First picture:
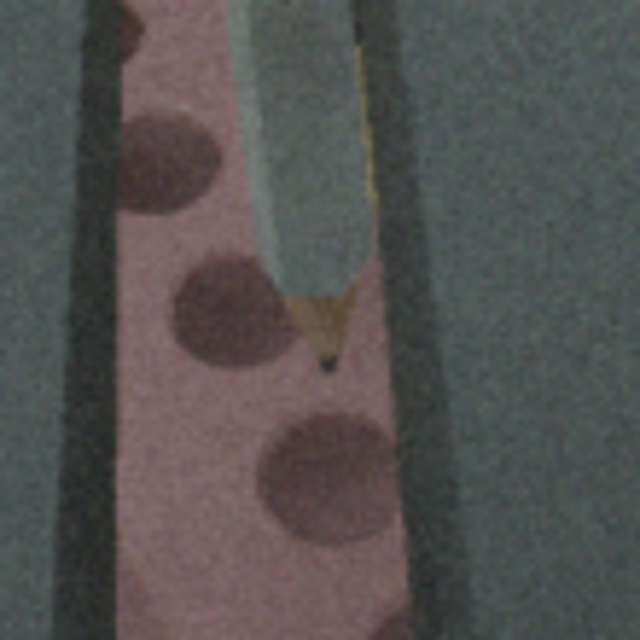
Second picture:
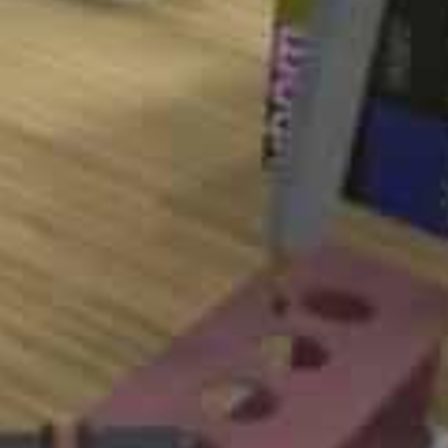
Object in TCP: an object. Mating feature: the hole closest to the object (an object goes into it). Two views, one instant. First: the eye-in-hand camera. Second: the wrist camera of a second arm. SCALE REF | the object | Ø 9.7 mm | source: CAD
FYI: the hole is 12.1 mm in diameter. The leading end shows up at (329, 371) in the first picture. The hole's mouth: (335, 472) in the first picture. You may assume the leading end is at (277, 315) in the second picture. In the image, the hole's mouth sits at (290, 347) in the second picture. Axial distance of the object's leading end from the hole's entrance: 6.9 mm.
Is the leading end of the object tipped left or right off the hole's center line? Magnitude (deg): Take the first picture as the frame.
right, 4°
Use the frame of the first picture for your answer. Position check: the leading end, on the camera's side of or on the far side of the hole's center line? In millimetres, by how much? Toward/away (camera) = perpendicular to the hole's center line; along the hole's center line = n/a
far side, 4.0 mm
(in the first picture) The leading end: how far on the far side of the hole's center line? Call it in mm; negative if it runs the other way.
+4.0
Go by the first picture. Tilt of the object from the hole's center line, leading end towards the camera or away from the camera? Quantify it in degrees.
0°
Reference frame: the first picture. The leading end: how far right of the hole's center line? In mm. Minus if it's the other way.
-0.3
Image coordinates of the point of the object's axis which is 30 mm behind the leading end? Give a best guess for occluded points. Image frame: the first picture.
(299, 108)
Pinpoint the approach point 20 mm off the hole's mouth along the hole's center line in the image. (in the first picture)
(331, 302)
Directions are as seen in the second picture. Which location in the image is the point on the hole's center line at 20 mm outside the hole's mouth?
(310, 234)
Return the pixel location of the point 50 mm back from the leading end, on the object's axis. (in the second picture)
(345, 19)
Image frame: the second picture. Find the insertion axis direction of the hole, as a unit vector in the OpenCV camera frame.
[-0.14, 0.87, 0.47]
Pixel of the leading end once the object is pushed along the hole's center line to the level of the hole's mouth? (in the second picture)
(271, 353)
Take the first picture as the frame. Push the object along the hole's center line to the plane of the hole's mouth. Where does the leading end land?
(330, 427)
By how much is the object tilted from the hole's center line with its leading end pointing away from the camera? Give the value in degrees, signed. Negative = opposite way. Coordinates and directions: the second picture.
+3
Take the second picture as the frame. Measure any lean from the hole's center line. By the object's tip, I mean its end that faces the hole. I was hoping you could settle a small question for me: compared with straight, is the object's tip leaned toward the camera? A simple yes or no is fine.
No
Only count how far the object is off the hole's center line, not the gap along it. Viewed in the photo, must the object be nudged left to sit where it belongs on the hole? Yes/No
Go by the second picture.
No
